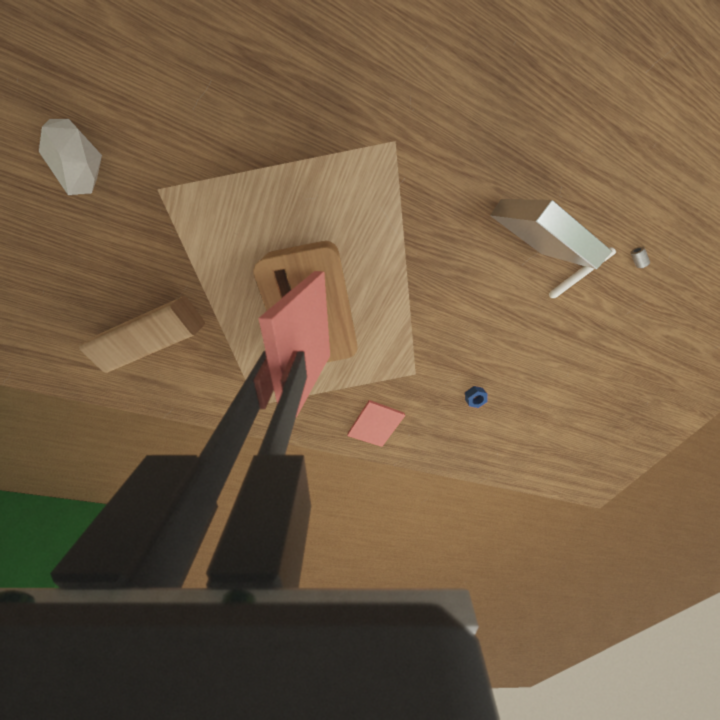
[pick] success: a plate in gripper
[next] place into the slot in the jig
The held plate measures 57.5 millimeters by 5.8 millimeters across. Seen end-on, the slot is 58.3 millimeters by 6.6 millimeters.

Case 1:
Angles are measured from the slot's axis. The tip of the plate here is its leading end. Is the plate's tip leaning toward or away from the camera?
It's leaning toward the camera.

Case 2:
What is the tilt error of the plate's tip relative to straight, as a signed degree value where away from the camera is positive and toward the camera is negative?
-7°

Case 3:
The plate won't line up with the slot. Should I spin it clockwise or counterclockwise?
Spin it 10° counterclockwise.

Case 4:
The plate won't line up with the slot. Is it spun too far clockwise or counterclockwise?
It's spun 10° too far clockwise.

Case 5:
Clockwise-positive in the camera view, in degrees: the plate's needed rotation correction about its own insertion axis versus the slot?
-10°

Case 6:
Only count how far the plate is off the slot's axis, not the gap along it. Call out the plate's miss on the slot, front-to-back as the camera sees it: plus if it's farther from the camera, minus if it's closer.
-5 mm

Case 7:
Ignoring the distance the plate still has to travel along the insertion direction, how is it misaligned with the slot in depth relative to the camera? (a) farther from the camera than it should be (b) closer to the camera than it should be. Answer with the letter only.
b

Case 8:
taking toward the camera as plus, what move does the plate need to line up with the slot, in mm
-5 mm

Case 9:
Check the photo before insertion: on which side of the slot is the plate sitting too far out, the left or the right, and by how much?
The right, 18 mm

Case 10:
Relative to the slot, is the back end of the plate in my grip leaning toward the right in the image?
No
